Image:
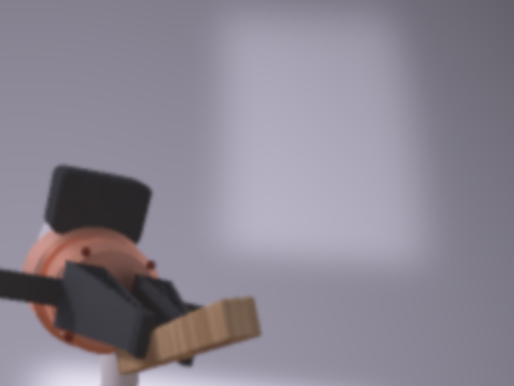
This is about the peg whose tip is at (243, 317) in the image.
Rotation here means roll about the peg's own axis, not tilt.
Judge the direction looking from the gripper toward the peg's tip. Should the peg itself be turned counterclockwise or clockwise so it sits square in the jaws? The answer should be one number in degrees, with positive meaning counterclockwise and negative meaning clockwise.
16
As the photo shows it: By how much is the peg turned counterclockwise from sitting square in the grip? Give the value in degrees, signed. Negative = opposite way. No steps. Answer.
16
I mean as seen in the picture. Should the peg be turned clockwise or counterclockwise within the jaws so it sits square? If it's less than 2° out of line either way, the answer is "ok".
clockwise
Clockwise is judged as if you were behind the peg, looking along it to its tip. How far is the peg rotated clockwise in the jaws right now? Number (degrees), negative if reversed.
16
